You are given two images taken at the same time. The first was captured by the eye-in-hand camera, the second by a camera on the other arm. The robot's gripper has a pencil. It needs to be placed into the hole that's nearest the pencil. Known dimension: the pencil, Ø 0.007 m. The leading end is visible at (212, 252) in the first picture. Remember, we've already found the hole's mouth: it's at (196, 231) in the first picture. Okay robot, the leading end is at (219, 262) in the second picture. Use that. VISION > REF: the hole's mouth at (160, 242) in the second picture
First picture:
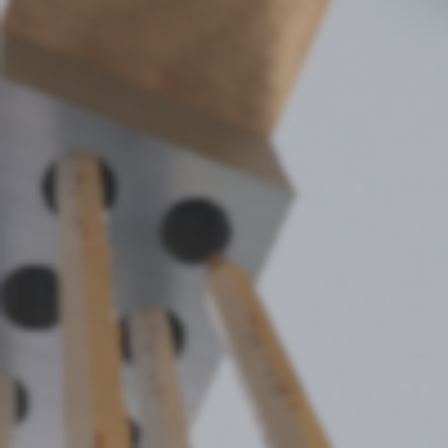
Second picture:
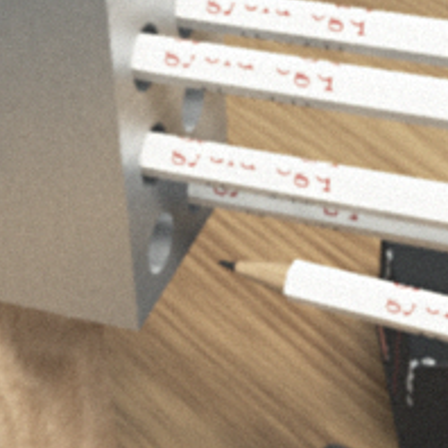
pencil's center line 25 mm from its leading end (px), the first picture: (242, 321)
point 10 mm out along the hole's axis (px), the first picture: (202, 254)
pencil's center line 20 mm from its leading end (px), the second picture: (328, 289)
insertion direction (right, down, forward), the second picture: [-0.95, -0.19, 0.26]
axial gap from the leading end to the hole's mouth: 11 mm
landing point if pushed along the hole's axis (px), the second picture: (159, 250)
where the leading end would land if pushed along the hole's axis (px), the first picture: (204, 227)
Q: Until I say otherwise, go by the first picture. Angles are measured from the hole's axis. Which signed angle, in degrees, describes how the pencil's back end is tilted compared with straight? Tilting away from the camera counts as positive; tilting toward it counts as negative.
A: +2.1°
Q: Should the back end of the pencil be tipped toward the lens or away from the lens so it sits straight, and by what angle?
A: Toward the lens, 2.1°
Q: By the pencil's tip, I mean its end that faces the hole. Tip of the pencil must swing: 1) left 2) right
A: 2
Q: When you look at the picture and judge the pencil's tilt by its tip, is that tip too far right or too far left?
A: The tip is too far left.
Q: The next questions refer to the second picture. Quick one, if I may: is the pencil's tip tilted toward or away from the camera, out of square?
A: Away
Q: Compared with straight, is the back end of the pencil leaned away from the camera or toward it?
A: Toward the camera
